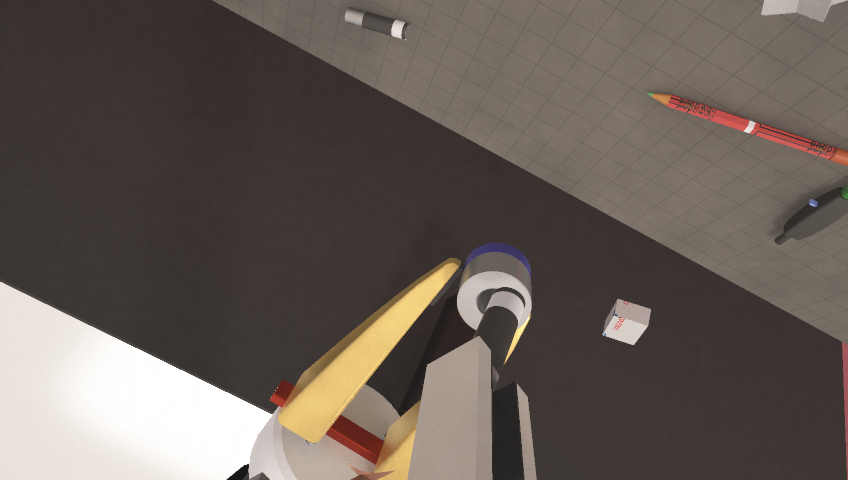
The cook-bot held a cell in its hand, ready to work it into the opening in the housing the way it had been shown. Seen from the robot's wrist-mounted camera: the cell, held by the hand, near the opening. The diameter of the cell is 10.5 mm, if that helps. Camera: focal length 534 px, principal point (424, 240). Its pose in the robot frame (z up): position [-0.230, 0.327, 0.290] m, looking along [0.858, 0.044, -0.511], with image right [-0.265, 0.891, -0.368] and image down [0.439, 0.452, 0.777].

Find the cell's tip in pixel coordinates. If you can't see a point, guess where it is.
(508, 299)
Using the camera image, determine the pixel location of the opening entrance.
(493, 304)
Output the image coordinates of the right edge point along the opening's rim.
(511, 306)
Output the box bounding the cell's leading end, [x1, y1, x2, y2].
[493, 286, 525, 312]
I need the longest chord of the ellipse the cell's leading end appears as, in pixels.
33
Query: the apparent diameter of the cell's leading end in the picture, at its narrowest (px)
24
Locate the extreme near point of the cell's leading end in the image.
(509, 287)
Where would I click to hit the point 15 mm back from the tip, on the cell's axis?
(495, 332)
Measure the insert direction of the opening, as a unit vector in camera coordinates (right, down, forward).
[0.17, -0.42, 0.89]
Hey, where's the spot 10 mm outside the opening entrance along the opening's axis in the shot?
(492, 321)
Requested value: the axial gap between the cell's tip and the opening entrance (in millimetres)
12.3
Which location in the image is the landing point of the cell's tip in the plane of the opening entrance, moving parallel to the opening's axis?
(509, 280)
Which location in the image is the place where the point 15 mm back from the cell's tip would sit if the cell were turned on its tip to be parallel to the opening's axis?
(507, 327)
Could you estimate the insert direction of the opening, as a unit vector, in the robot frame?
[0.54, 0.00, -0.84]
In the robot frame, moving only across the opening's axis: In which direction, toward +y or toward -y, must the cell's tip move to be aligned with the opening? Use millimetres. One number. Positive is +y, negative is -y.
-0.1
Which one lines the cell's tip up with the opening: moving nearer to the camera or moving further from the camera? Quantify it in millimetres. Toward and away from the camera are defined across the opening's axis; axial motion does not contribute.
9.9 mm further
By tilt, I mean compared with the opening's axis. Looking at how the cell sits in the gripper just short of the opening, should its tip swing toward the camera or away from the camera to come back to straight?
Its tip should swing 10° away from the camera.
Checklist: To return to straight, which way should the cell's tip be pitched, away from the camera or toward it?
The tip should be pitched 10° away from the camera.
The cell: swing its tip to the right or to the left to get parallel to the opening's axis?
Left
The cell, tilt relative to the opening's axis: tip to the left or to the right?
Right
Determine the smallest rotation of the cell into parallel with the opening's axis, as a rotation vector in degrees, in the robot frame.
[-6, -14, -4]
